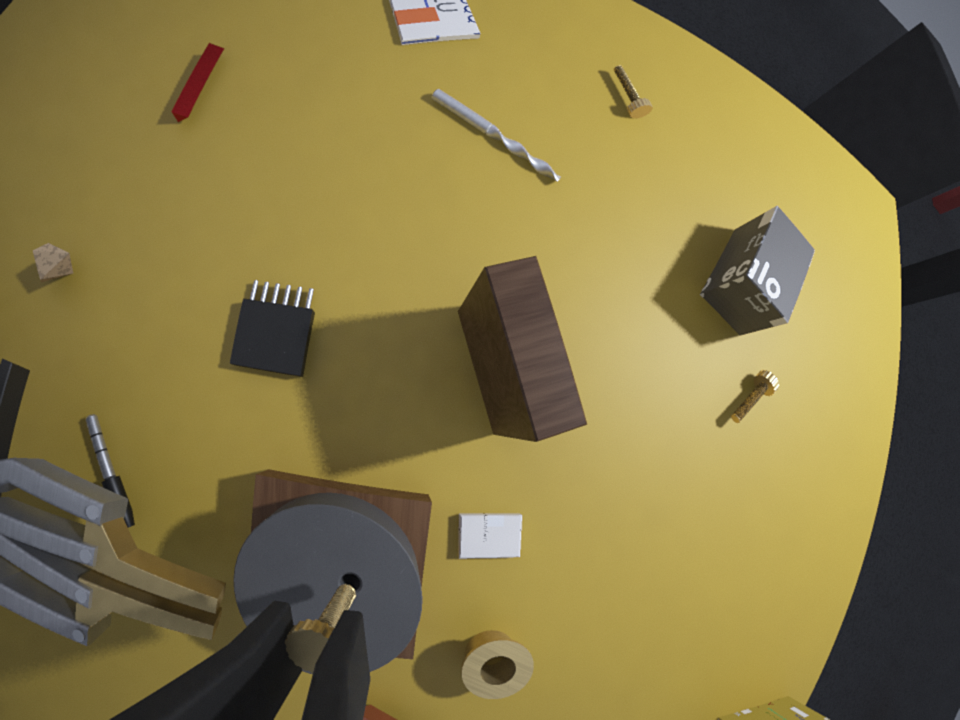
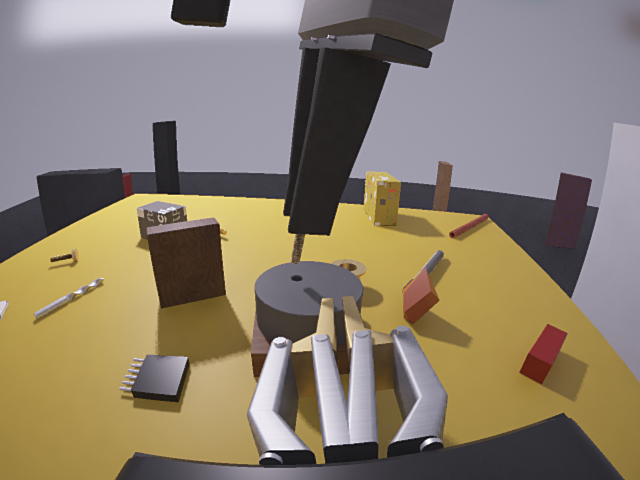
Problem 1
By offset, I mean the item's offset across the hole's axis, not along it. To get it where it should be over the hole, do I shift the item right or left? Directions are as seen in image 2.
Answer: right

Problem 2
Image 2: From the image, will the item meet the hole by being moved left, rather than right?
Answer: No

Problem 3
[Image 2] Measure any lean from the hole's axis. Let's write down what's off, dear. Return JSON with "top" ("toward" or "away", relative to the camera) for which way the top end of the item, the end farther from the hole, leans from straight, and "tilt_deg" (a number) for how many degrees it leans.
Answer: {"top": "toward", "tilt_deg": 9}

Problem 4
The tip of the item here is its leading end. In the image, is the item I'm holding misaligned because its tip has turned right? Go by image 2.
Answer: No
